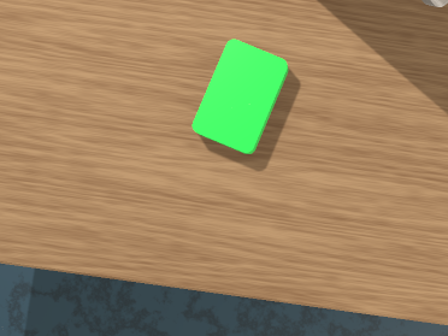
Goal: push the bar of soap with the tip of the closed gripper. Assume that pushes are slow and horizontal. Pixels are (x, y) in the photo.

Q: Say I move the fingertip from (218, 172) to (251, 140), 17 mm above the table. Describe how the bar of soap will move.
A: It slides, and turns counterclockwise by about 15° (seen from above).
